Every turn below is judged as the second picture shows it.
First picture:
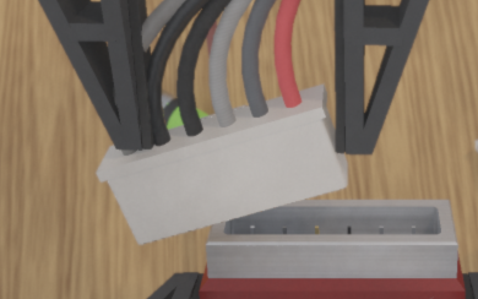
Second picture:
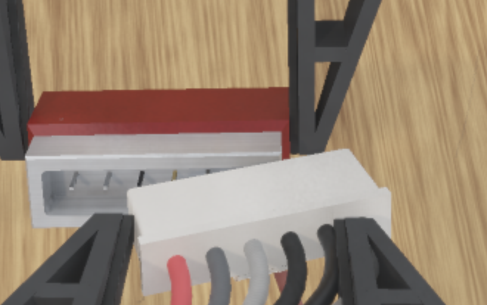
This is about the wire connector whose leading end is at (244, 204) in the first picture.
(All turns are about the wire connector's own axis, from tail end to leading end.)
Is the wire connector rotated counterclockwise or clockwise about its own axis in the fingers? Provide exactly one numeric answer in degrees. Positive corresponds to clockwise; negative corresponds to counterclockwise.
-3

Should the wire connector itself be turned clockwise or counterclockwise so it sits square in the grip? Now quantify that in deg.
3° clockwise
